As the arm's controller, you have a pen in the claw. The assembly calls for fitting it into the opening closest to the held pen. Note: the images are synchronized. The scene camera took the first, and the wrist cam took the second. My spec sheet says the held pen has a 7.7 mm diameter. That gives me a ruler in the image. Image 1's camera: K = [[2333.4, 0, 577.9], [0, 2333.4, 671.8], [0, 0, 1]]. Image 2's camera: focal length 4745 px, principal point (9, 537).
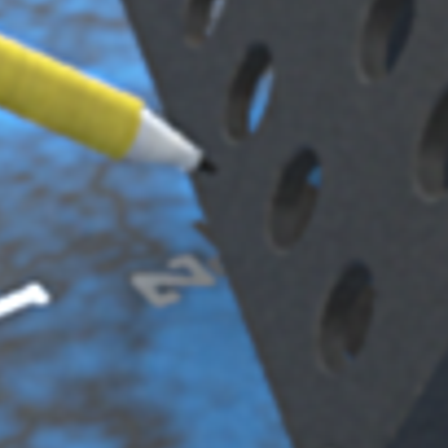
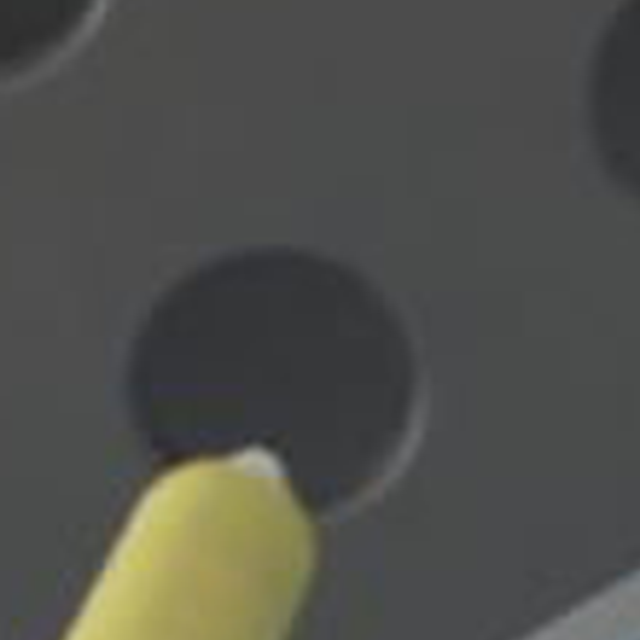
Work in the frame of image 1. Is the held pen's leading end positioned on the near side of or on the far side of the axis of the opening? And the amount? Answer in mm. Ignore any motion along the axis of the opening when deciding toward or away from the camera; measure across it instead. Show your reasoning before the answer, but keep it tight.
Image 1: leading end at (216, 171), opening at (291, 198)
Image 2: leading end at (268, 453), opening at (276, 391)
Let g be the gap along the axis, d the offset away from image 1's camera, and s the offset downward in image 1
s ≈ -0.4 mm
In image 1 it looks 9.6 mm out along the axis: 0.91 g + 0.42 d = 9.6
In image 2 it looks 2.8 mm out along the axis: 0.33 g + 0.86 d + 0.38 s = 2.8
Solving: g = 10.9 mm, d = -0.7 mm
Answer: 0.7 mm to the near side
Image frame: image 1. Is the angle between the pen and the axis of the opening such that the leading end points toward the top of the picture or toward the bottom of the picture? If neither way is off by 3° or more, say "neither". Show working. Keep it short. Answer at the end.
Leading end at (216, 171)
20 mm back along its center line: (67, 103)
If it were straight, that would be at (65, 122)
The difference has a component of 18.5 px toward the top of the picture
At about 8.59 px/mm, that's 18.5 / 8.59 = 2.2 mm
Its back end leans asin(2.2 / 20) = 6° that way, so its leading end points toward the bottom of the picture
Answer: down
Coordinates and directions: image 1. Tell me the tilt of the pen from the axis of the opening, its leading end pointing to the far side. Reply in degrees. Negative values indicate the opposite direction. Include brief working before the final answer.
If it were straight, the pen would be seen about 67° from end-on
It's seen about 70° from end-on
Its back end leans 70 - 67 = 3° to the far side, so its leading end points to the near side
Answer: -3
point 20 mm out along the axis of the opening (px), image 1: (146, 152)
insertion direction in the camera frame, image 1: [0.81, 0.17, 0.57]
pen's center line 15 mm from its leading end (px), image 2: (211, 573)
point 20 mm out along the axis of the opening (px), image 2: (260, 544)
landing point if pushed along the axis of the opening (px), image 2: (276, 374)
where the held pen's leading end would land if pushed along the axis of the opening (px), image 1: (295, 196)
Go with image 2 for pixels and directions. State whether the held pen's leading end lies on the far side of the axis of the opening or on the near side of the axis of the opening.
near side
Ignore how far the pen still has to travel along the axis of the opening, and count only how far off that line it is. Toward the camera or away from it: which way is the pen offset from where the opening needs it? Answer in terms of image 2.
Toward
